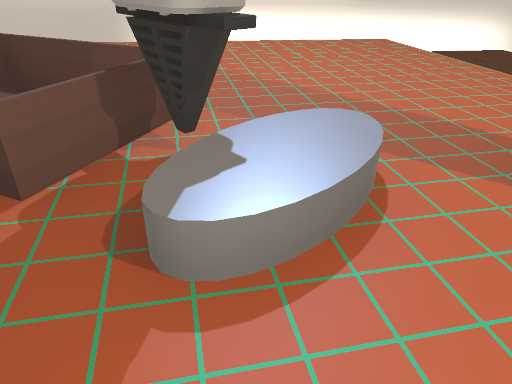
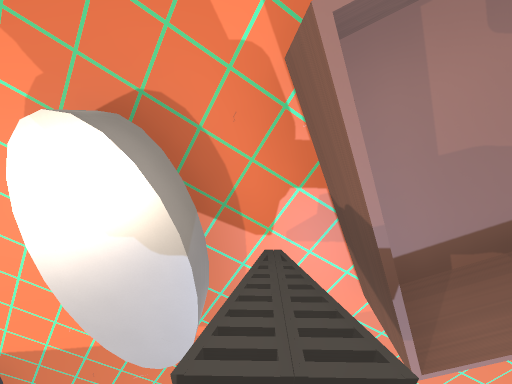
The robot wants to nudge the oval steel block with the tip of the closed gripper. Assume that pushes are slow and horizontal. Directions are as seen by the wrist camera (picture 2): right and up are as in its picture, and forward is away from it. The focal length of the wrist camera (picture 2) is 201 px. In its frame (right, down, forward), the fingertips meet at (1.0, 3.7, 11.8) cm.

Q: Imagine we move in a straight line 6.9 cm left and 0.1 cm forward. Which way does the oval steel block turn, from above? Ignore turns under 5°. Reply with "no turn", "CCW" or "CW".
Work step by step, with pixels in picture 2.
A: The push goes from (272, 254) to (155, 254).
In picture 2, it goes mostly left.
The center of mass is at (132, 256).
The push's line passes through the center of mass.
Pushing left, through the center of mass, slides it with almost no turn.
Answer: no turn

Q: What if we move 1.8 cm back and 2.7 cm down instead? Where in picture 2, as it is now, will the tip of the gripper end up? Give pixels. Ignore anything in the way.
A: (275, 319)

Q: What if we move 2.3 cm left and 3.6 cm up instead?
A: (233, 194)
